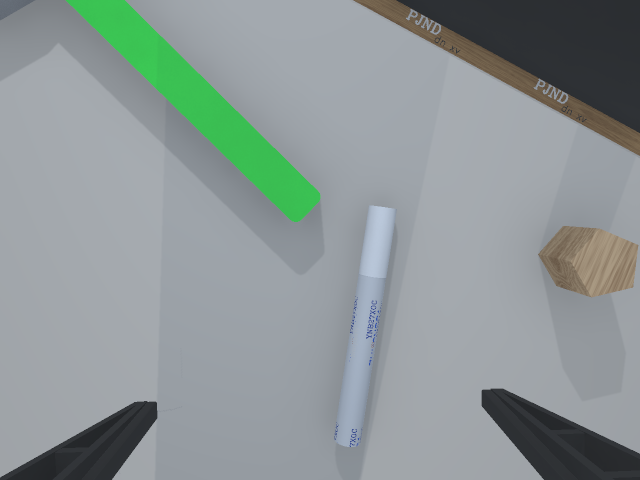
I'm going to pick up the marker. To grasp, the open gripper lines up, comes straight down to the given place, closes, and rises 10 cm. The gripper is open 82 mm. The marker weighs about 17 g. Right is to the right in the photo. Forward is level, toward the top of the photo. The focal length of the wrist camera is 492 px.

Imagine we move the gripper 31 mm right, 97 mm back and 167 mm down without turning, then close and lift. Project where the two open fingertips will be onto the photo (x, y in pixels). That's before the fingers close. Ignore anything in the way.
(299, 452) and (434, 447)

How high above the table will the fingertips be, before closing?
4 mm

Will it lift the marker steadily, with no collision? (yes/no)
no

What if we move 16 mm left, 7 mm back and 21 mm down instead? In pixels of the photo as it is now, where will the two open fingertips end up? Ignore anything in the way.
(126, 404) and (403, 394)

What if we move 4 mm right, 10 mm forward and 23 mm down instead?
(195, 344) and (469, 335)

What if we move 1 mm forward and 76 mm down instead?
(216, 329) and (417, 322)

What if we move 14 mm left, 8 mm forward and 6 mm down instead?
(110, 371) and (420, 360)
